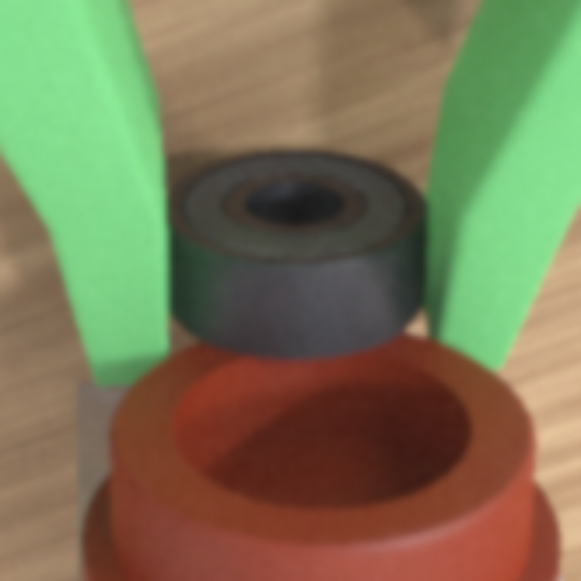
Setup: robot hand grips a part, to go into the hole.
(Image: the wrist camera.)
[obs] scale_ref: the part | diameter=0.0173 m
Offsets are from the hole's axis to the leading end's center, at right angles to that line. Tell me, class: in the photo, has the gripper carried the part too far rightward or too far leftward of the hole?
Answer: It has carried it too far leftward.
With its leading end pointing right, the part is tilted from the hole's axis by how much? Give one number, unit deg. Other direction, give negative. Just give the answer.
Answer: 0
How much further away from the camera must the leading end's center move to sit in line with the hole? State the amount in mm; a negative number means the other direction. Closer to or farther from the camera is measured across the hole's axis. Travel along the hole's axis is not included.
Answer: -15.7
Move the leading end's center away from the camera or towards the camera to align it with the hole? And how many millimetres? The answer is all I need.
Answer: towards, 15.7 mm
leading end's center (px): [294, 293]
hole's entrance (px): [321, 423]
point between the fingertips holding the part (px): [294, 310]
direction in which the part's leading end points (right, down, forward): [0.02, 0.85, 0.53]
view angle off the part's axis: 61°
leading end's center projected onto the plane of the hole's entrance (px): [294, 295]
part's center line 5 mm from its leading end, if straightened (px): [294, 225]
